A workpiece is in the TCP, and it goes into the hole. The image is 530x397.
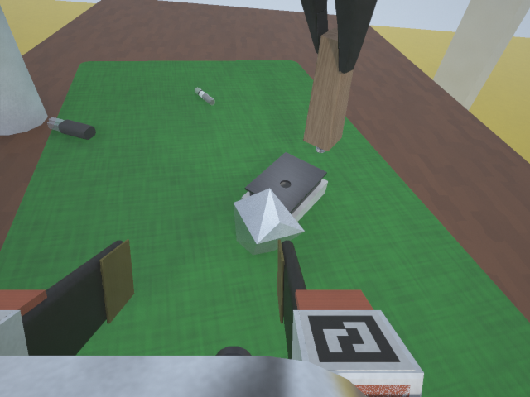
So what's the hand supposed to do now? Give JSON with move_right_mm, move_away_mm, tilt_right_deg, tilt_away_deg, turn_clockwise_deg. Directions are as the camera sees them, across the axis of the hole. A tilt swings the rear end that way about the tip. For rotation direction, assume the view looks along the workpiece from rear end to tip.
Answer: {"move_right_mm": -23.3, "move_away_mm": -18.9, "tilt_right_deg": 2, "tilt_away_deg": 0, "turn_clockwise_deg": 0}

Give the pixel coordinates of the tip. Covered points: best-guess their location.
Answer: (320, 150)

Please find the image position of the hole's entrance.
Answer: (285, 184)

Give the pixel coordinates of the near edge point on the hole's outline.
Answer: (284, 187)

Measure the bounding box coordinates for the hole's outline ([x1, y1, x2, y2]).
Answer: [279, 180, 291, 188]

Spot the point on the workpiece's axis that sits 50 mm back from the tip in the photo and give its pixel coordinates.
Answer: (330, 91)

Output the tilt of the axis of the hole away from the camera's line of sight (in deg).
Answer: 45°

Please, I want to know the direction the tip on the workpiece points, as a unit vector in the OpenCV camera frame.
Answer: [0.01, 0.66, 0.75]

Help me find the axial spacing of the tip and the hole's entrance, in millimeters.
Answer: 25 mm

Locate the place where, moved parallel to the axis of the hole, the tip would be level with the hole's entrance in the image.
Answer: (315, 173)

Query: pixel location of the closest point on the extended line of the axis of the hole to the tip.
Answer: (288, 161)
